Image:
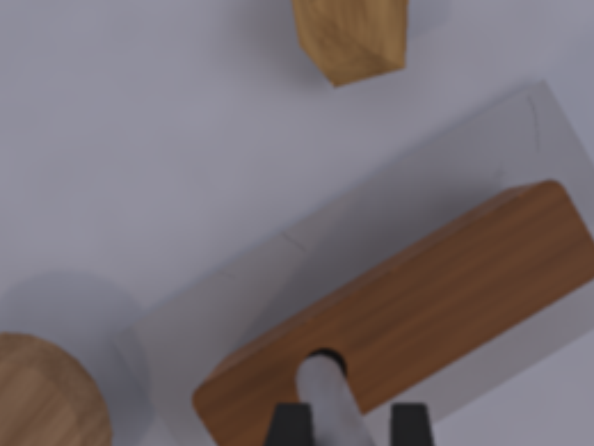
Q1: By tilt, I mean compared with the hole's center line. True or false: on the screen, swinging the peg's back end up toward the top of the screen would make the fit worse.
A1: False

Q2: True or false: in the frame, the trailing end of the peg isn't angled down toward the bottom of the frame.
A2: False

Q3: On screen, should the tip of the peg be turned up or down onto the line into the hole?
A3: down

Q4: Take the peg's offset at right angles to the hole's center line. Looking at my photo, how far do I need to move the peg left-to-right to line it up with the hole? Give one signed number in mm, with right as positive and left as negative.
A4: +1 mm

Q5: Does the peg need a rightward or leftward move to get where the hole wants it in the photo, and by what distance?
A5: Rightward, 1 mm

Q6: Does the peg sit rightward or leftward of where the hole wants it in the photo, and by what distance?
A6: Leftward, 1 mm

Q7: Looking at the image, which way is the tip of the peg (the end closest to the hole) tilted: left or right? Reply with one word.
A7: left

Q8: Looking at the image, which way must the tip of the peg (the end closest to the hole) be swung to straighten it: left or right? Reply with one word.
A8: right

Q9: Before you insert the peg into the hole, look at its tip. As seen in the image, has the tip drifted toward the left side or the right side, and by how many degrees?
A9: The left side, 5 degrees
